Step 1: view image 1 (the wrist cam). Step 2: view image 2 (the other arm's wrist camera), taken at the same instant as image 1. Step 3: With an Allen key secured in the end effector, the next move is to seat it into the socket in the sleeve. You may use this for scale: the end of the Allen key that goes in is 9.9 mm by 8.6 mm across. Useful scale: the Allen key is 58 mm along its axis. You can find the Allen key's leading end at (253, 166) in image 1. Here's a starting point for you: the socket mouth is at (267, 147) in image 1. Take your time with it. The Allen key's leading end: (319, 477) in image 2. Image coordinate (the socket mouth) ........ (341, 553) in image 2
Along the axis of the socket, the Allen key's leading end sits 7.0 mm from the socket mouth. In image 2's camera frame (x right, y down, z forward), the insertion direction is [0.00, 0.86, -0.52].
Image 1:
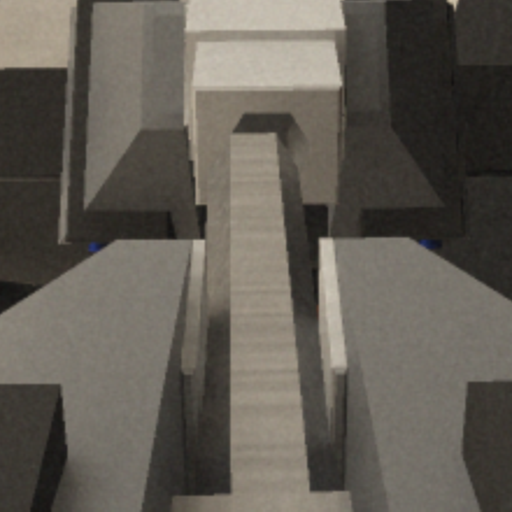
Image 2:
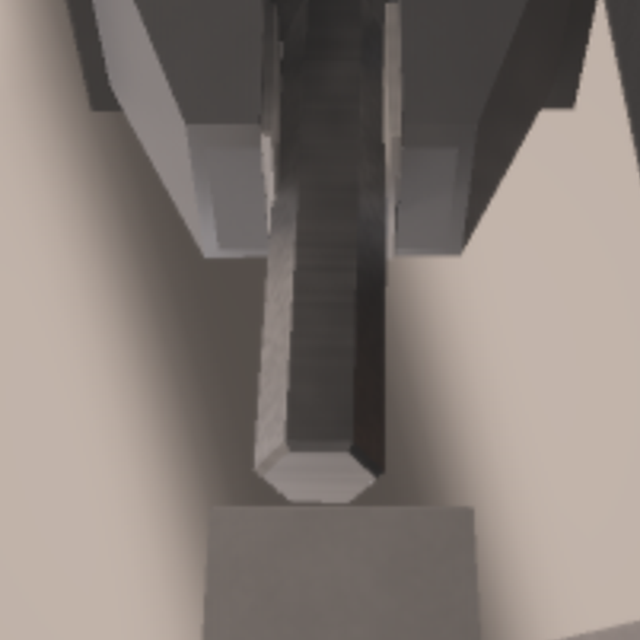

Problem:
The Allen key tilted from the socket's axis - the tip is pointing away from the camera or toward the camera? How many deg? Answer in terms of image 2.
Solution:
Toward, 3 degrees
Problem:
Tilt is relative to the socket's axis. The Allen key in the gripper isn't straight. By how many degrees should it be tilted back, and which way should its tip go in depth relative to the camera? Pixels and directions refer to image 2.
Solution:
3°, tip away from the camera
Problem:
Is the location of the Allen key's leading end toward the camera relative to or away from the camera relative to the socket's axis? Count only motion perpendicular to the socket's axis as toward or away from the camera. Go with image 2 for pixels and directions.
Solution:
Away
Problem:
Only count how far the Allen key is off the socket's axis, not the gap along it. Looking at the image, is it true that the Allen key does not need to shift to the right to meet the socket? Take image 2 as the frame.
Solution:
No
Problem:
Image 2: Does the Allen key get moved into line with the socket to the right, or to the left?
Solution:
right
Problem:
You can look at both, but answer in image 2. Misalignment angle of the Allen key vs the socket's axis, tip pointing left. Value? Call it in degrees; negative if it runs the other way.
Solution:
1
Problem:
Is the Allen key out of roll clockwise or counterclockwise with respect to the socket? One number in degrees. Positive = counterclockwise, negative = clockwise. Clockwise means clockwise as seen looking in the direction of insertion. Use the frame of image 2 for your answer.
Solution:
0
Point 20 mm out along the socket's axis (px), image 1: (270, 251)
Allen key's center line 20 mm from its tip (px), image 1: (258, 270)
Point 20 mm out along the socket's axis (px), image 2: (341, 320)
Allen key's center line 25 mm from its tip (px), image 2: (328, 225)
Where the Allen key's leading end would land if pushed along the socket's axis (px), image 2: (318, 563)
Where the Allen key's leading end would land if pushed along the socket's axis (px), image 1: (253, 134)
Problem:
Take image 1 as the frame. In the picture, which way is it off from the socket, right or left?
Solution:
left
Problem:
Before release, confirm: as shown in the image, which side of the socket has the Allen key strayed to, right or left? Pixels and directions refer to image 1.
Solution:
Left
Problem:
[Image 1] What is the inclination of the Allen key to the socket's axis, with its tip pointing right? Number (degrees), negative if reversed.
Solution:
-1
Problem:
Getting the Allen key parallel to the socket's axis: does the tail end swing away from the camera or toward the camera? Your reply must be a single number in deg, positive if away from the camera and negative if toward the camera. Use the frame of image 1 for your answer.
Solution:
3
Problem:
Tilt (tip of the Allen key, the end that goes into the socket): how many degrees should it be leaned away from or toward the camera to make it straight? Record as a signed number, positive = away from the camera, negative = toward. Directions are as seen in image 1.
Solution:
-3°
